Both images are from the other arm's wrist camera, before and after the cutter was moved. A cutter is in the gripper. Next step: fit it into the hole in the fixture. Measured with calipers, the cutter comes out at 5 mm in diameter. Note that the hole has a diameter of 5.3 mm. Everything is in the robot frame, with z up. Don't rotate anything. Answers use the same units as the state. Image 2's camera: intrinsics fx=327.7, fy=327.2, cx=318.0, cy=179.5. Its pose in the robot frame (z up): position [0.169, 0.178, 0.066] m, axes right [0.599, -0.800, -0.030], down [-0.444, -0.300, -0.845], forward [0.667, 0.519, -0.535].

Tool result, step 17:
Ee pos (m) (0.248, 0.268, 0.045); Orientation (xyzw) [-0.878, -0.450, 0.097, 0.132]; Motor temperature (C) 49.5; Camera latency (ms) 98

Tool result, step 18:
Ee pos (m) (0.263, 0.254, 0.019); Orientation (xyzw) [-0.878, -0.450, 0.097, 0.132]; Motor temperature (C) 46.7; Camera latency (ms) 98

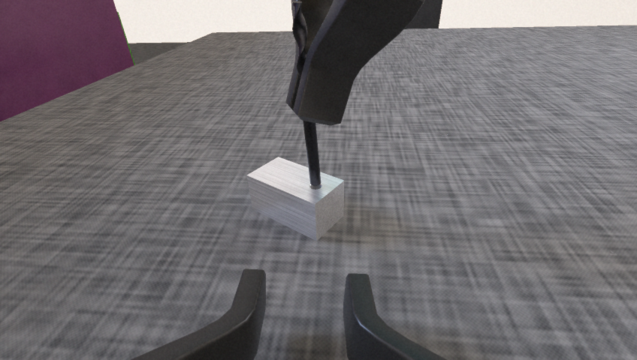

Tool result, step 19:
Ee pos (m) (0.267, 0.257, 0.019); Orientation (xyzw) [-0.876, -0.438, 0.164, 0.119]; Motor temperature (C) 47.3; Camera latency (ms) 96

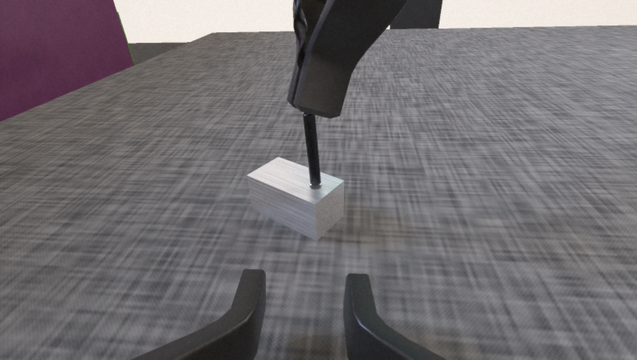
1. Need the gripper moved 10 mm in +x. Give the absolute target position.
(0.277, 0.257, 0.019)

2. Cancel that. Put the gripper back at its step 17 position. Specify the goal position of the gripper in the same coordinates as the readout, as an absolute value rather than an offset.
(0.248, 0.268, 0.045)
